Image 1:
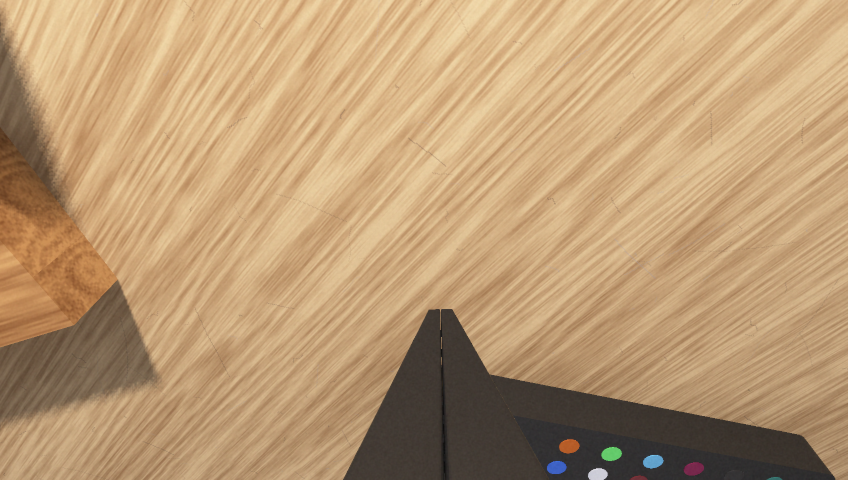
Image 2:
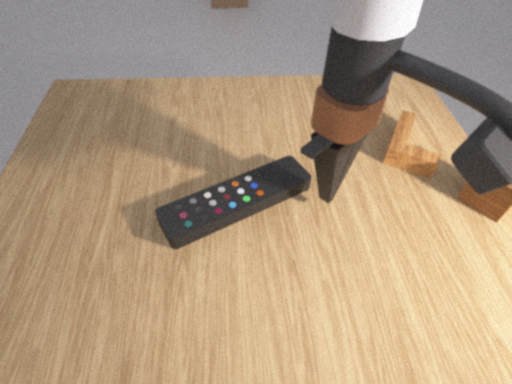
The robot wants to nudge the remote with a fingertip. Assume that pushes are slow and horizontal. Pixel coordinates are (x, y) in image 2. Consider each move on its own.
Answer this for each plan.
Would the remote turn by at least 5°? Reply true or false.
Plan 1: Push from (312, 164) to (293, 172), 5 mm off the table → false
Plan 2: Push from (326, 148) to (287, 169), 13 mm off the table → false
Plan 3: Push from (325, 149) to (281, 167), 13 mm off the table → false
